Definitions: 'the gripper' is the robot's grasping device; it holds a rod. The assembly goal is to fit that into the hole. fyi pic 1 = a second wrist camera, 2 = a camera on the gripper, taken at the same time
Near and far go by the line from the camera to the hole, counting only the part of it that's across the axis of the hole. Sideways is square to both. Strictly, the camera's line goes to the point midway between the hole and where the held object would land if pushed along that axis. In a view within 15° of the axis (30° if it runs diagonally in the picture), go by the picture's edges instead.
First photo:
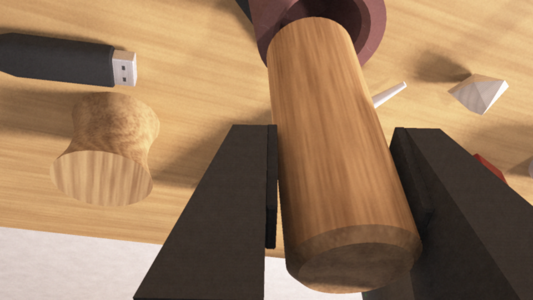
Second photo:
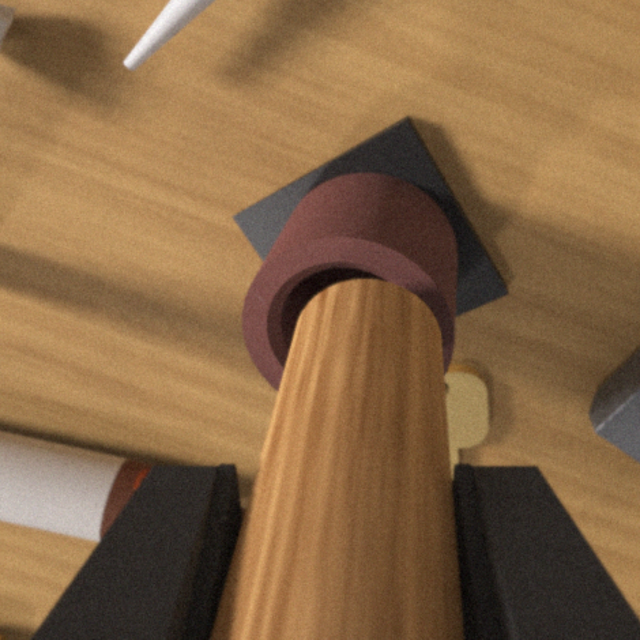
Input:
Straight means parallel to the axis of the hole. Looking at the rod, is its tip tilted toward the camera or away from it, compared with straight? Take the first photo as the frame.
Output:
away

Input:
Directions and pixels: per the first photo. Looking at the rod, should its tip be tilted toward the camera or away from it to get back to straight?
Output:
toward

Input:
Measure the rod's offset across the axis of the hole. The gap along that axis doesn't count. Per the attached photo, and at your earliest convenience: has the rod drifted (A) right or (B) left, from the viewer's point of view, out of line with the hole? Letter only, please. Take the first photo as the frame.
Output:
B

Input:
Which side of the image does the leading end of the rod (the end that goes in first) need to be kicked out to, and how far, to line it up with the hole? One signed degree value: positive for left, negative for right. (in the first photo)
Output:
4°

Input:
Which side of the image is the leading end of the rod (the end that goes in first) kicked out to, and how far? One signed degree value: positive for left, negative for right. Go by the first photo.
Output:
-4°

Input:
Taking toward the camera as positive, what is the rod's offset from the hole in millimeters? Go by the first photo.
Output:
-0.7 mm

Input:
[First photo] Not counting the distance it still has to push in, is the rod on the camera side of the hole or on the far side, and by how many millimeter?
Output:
On the far side, 0.7 mm.
